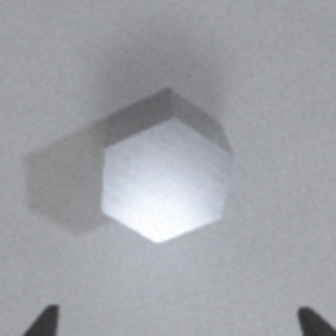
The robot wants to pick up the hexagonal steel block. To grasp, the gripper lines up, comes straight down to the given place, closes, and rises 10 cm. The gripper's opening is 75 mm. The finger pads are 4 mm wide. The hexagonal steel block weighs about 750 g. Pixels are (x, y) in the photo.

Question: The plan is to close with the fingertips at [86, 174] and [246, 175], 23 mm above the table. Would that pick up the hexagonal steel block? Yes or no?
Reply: Yes
